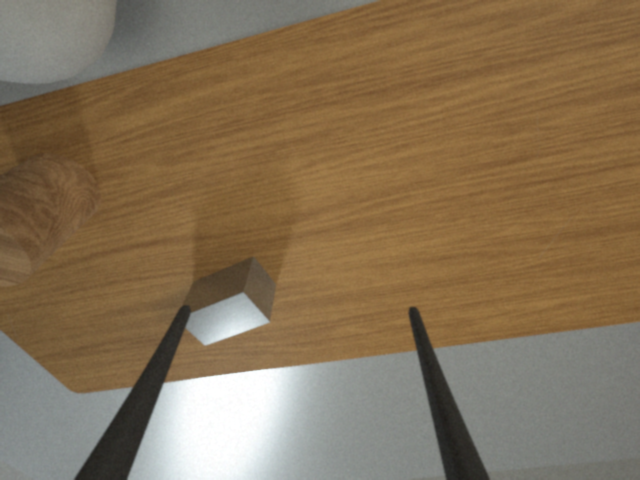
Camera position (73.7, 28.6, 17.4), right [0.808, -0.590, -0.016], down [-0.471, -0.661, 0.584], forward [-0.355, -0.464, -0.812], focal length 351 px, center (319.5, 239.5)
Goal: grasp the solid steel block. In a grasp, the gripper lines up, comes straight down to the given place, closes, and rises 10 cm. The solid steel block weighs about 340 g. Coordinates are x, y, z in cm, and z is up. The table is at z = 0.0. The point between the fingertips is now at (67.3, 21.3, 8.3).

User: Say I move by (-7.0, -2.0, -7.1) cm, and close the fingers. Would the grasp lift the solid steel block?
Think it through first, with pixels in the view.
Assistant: Open fingertips: (174, 288) and (302, 288)
Their height above the table: 1.2 cm
Way in: clear.
The fingers overlap it by 2.0 cm from their tips.
They meet a corner or a slope.
That's too steep for friction to hold.
Answer: No
